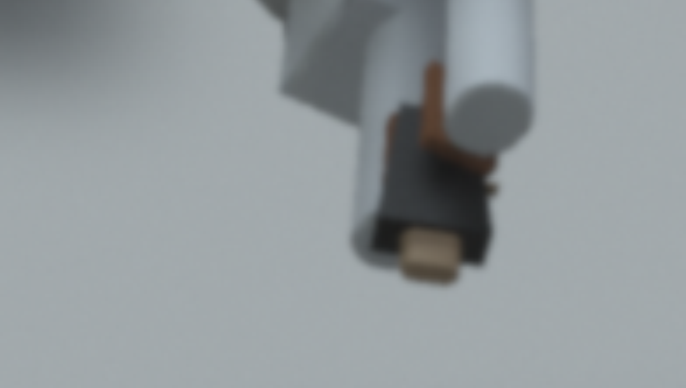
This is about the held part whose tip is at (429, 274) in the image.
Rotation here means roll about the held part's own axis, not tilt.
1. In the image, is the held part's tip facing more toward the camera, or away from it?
Toward
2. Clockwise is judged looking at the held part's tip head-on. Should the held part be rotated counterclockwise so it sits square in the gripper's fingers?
No
